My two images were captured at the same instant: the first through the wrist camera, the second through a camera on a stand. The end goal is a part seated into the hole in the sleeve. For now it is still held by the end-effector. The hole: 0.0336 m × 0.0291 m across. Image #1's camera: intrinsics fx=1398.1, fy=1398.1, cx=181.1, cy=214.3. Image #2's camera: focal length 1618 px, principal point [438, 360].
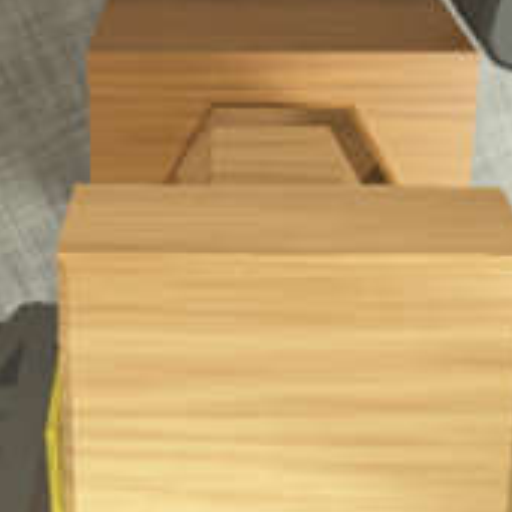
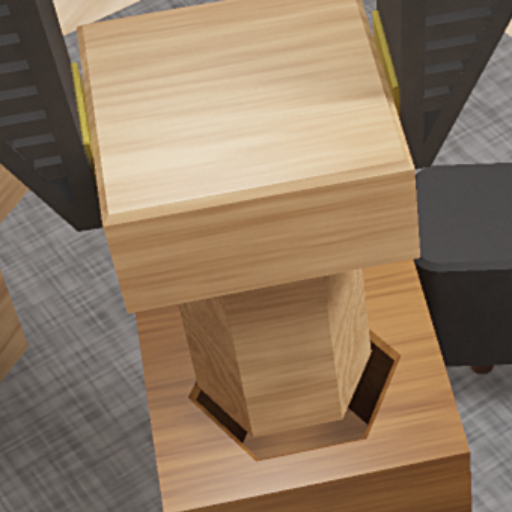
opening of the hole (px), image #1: [279, 217]
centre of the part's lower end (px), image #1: [268, 219]
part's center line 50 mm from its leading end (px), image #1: [285, 409]
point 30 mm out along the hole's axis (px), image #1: [290, 316]
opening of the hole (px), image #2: [295, 376]
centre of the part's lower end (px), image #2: [285, 368]
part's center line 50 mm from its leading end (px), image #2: [246, 147]
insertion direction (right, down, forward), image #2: [0.03, 0.63, 0.78]
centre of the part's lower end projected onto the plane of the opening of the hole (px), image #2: [286, 375]
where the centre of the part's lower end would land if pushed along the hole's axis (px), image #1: [268, 214]
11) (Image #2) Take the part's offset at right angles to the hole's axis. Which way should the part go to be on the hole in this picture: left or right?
right
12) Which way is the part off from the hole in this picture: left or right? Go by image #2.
left
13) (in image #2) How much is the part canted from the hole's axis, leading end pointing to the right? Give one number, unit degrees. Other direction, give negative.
0
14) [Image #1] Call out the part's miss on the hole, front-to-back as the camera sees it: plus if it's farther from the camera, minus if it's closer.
-0.6 mm
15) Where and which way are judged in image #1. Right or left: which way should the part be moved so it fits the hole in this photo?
right
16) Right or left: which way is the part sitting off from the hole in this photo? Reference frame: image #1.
left
